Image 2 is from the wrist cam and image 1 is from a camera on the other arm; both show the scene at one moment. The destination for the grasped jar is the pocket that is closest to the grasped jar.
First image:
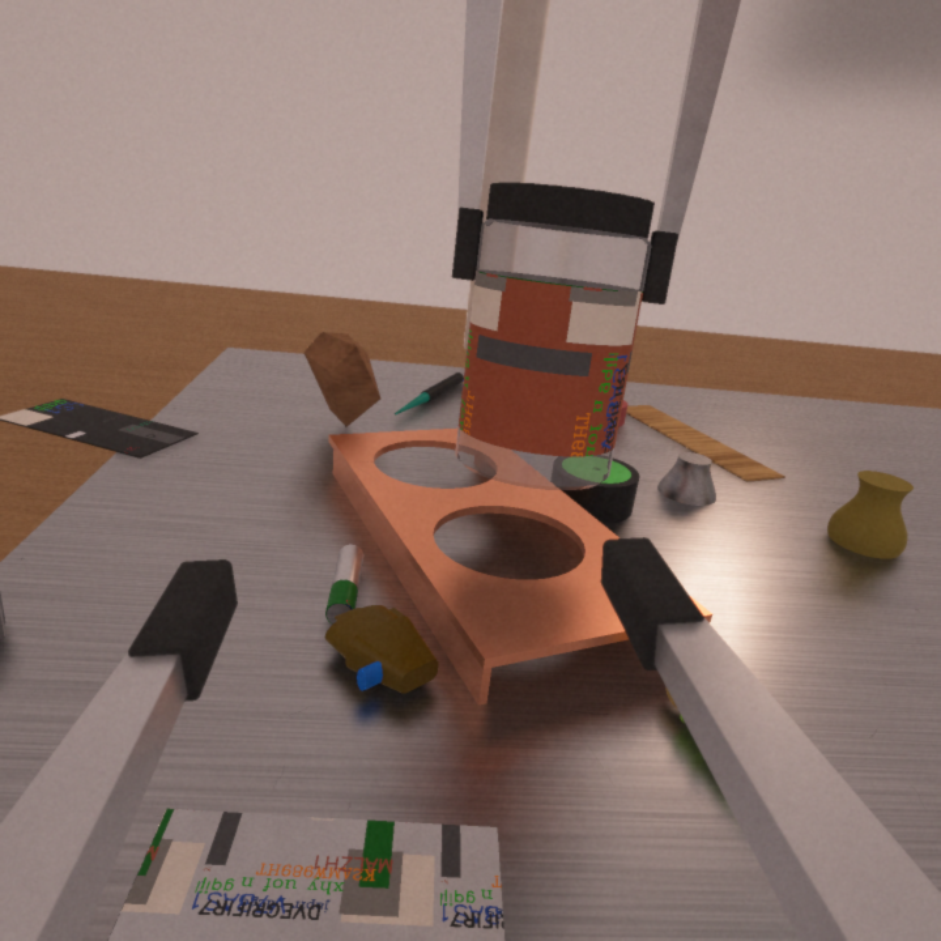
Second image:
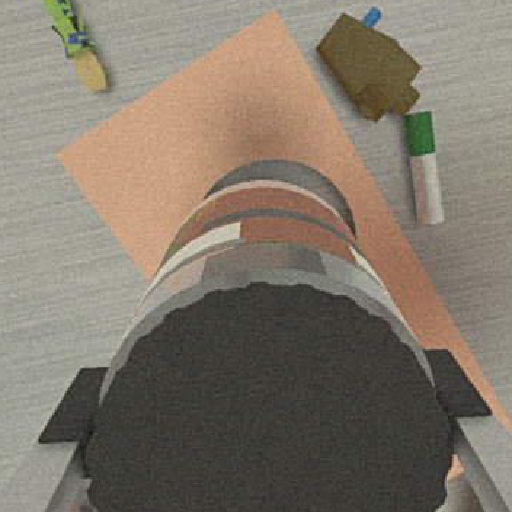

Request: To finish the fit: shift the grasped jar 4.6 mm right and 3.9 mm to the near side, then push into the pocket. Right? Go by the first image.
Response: No. That move goes the wrong way. Tilt the grasped jar's rear end 5.2° to the near side, pivoting on its leading end. Move the grasped jar 4.6 mm left and 3.9 mm to the near side. Then guide it straight in.
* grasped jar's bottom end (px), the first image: [531, 465]
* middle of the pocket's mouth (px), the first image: [509, 539]
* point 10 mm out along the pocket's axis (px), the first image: [512, 517]
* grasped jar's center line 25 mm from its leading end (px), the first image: [540, 404]
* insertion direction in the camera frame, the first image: [-0.10, 0.92, 0.38]
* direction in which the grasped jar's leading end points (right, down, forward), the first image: [-0.12, 0.95, 0.30]
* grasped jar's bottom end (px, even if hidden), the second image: [264, 274]
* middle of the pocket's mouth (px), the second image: [275, 244]
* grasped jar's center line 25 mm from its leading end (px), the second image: [266, 302]
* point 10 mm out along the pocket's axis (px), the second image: [276, 249]
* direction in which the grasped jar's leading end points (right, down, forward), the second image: [-0.08, -0.35, 0.93]
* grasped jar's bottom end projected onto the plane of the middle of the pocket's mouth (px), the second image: [263, 254]
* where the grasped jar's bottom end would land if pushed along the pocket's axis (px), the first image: [520, 536]
